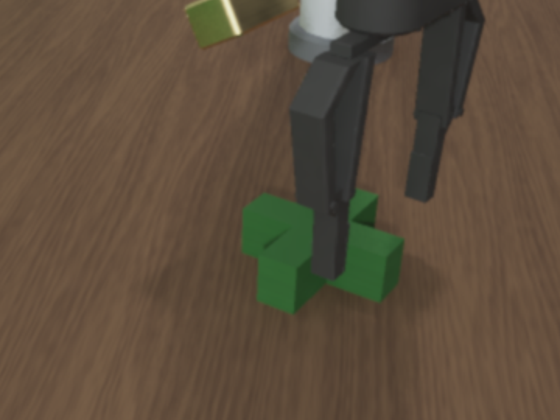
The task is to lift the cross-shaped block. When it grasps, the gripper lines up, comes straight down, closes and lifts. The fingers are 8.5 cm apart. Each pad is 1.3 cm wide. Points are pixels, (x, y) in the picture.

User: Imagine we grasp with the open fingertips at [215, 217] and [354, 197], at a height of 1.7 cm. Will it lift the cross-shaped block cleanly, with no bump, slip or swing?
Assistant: No
